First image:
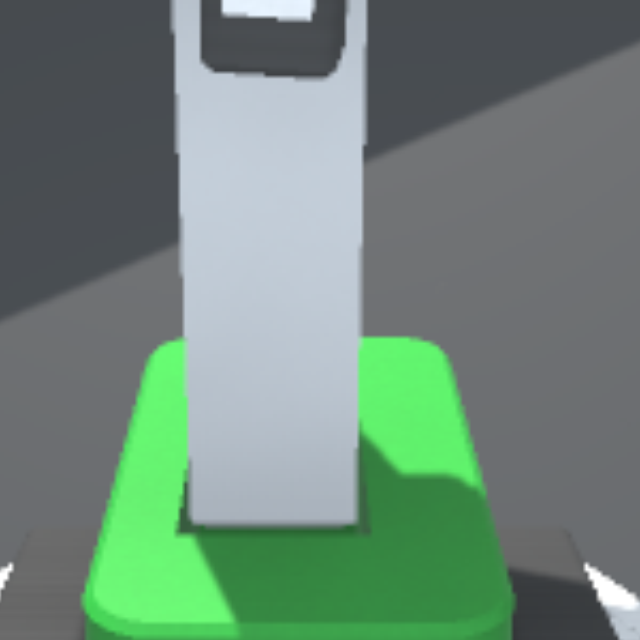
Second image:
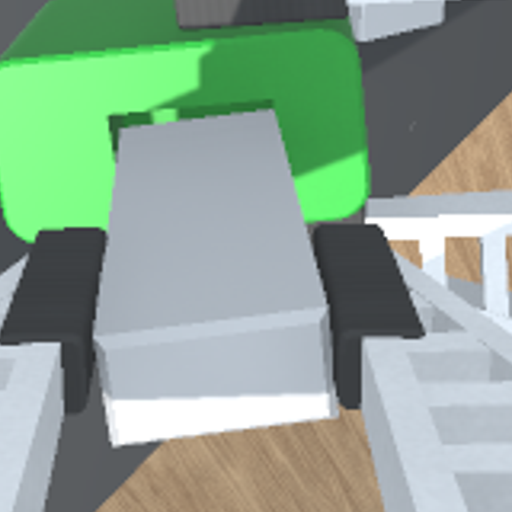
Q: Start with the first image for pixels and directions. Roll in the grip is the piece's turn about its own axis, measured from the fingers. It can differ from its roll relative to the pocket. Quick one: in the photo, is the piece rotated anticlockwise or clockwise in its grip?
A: It's rotated anticlockwise in its grip.
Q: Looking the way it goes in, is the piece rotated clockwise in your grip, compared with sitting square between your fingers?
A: No
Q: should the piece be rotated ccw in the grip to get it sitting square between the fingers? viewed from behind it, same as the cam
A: no
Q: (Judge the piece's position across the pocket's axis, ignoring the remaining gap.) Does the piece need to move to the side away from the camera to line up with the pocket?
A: Yes
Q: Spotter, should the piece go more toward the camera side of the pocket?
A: No
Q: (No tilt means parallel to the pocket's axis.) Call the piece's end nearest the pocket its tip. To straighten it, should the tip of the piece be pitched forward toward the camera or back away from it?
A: The tip should be pitched forward toward the camera.
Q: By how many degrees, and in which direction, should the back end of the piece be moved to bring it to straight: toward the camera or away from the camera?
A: 6°, away from the camera
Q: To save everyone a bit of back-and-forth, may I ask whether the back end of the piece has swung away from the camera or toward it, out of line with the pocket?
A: Toward
